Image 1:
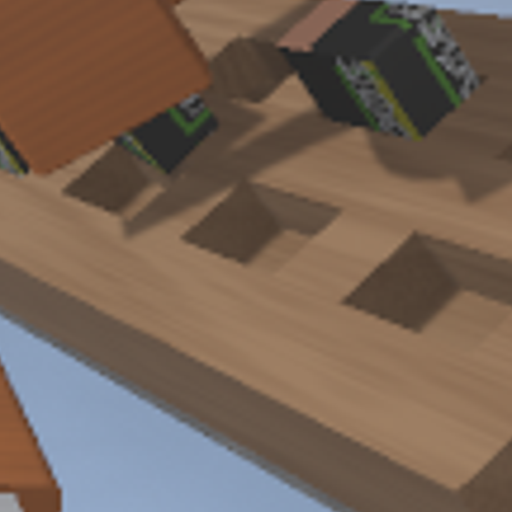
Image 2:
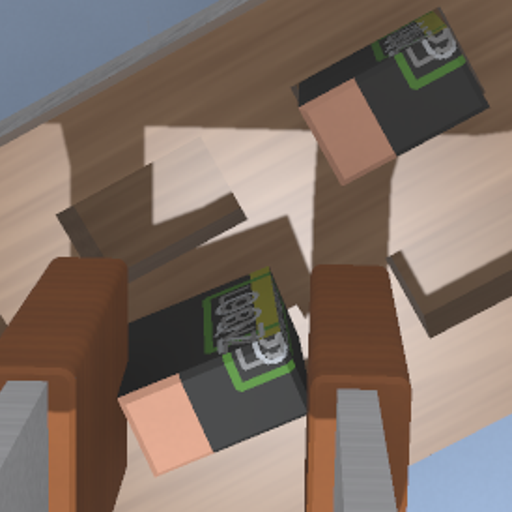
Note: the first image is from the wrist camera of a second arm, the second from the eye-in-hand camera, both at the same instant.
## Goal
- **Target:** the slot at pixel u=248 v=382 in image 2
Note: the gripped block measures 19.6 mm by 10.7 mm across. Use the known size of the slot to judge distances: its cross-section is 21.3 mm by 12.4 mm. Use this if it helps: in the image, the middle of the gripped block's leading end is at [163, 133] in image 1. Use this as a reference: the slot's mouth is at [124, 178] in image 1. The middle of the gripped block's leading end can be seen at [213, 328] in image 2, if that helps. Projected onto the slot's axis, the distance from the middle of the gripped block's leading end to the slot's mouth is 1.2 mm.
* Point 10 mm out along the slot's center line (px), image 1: [86, 127]
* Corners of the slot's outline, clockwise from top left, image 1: [59, 192], [118, 140], [193, 163], [129, 220]
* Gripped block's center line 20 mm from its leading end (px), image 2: [216, 402]
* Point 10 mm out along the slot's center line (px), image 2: [244, 415]
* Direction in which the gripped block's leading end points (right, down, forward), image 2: [-0.10, -0.22, 0.97]
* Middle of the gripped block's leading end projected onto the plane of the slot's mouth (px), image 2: [213, 325]
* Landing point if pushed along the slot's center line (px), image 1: [167, 139]

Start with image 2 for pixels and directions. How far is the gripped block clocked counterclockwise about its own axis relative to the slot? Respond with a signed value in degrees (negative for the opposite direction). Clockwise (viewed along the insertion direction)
-7

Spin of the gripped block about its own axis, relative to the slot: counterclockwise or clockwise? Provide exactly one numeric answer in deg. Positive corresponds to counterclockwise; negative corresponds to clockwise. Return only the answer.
-7

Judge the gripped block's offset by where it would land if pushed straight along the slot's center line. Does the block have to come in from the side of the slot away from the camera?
No

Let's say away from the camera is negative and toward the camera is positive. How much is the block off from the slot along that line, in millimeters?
+7 mm

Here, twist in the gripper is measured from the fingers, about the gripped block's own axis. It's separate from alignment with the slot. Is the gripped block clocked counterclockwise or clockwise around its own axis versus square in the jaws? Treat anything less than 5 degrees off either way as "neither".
Counterclockwise

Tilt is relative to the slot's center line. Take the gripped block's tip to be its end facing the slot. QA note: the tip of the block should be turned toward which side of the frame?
Right

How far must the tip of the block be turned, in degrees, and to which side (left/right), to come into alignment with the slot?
6 degrees, right

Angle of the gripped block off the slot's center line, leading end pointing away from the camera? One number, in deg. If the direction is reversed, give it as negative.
-2

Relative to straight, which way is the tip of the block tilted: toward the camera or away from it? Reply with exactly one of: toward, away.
toward

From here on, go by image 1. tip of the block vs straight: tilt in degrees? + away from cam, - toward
+5°

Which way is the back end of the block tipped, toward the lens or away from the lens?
Toward the lens

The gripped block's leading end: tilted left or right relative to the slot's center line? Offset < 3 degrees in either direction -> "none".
Right

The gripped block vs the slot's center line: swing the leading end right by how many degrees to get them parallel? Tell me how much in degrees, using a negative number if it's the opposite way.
-4
